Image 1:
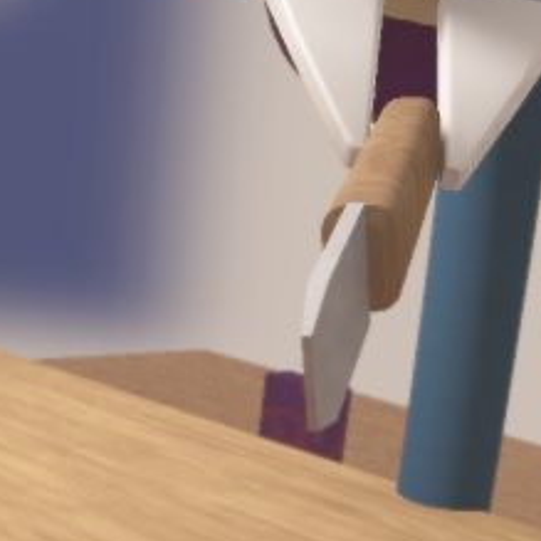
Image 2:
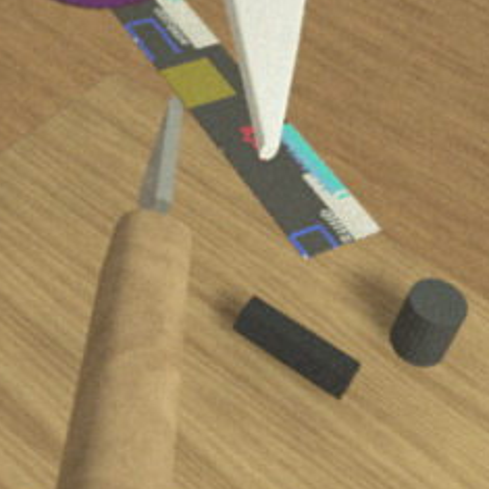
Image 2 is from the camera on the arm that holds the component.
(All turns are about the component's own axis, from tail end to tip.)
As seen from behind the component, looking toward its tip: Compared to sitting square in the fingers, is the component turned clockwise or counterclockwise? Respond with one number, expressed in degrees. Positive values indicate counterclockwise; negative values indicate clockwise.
-15

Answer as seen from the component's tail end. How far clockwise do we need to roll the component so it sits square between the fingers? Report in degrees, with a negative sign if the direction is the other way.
-15

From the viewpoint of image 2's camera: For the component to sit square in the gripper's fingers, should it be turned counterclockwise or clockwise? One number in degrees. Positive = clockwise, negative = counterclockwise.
-15

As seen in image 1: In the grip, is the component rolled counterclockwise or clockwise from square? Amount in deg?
counterclockwise, 15 deg
